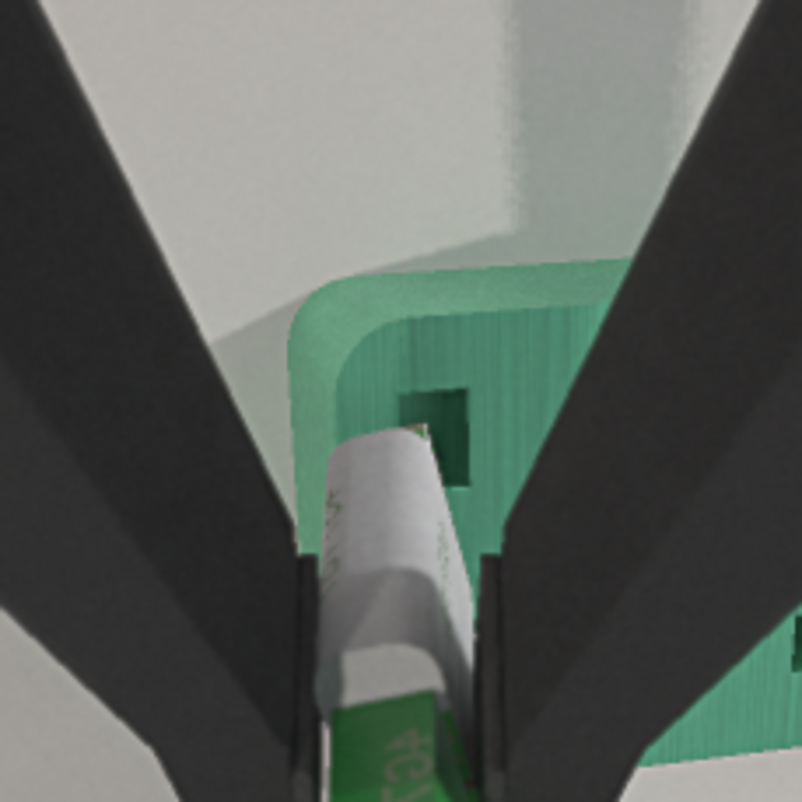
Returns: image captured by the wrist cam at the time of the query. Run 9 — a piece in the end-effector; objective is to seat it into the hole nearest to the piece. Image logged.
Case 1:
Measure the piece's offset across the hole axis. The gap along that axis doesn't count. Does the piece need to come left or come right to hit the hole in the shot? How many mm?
Right, 5 mm
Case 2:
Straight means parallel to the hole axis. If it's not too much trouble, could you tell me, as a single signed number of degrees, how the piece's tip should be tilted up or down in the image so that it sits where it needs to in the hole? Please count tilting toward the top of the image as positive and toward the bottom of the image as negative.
-17°
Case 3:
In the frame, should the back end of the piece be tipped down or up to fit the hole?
up
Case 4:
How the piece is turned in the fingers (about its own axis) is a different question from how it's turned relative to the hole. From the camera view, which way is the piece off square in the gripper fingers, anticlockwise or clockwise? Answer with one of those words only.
anticlockwise
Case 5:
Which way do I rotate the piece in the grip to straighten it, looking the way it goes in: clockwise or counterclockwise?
clockwise
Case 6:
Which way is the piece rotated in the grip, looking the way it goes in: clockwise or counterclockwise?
counterclockwise
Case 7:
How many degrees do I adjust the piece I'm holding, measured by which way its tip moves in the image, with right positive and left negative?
-12°
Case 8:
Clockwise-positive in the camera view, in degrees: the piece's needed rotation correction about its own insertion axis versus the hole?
15°
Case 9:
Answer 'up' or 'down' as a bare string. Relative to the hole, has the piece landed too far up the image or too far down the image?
down
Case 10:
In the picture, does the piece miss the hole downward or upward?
It misses downward in the picture.
